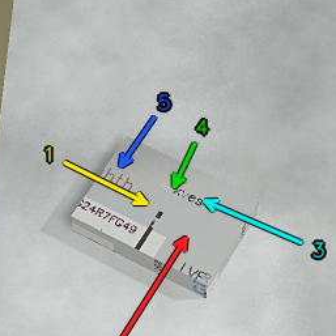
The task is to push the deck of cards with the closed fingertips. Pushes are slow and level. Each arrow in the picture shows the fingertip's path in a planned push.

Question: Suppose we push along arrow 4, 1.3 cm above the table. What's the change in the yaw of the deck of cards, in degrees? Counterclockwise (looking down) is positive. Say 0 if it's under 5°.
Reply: 0

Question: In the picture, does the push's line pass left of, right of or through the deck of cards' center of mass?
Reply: Through it

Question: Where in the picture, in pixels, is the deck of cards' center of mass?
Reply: [165, 215]

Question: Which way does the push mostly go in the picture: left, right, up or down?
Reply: down

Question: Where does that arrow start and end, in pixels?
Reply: From [194, 143] to [174, 186]
